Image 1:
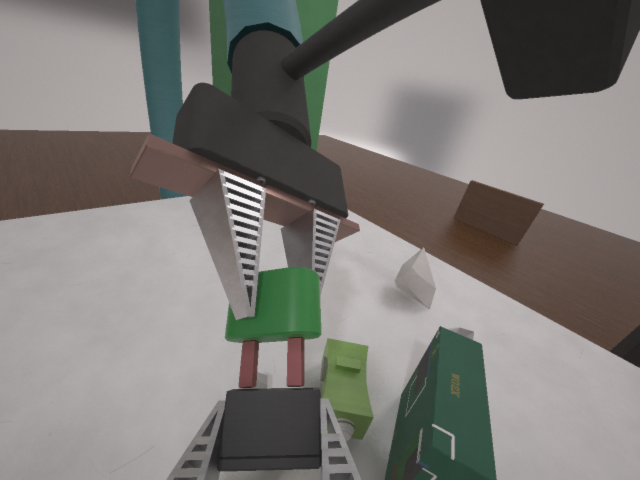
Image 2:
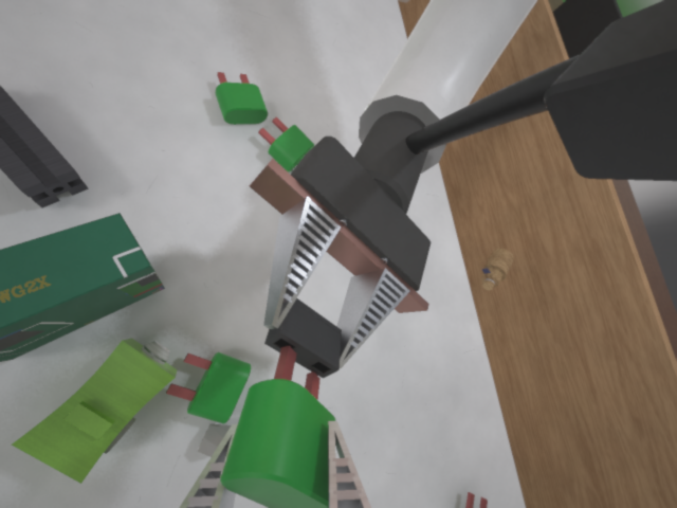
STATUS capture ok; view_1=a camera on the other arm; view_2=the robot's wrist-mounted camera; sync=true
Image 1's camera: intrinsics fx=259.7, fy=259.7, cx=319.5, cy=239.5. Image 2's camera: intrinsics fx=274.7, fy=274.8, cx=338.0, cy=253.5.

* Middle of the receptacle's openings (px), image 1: [275, 389]
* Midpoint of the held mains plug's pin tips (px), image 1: [270, 387]
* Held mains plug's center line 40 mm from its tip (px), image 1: [275, 292]
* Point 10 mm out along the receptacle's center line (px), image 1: [276, 361]
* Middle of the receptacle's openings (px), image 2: [303, 357]
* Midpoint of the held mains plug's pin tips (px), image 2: [302, 363]
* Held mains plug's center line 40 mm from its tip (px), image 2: [283, 469]
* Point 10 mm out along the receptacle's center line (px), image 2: [299, 377]
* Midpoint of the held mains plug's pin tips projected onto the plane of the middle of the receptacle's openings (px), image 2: [302, 362]
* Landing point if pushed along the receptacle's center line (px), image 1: [270, 388]
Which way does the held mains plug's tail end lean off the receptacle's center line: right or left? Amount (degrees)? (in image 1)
Left, 1 degree
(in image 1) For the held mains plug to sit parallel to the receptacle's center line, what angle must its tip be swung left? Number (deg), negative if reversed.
1
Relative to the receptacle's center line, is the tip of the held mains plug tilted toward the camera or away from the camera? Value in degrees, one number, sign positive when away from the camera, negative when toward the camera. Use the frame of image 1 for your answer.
-1
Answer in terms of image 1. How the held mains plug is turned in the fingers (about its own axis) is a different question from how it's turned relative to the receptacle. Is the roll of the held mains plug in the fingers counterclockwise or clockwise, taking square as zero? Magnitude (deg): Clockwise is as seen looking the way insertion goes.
Counterclockwise, 28 degrees
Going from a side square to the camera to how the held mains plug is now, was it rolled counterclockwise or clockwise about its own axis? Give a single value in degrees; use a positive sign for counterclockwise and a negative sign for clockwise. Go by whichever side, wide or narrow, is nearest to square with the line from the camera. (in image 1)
-26
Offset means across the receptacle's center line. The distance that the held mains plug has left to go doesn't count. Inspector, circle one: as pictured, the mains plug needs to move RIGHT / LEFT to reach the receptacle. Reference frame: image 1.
Right
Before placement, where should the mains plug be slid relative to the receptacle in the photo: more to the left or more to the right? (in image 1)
It should be slid more to the right.
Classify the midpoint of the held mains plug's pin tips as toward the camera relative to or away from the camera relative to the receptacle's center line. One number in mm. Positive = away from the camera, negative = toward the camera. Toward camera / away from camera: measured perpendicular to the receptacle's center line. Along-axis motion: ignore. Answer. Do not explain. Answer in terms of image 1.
3
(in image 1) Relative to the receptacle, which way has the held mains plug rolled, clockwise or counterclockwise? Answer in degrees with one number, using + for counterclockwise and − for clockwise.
-19
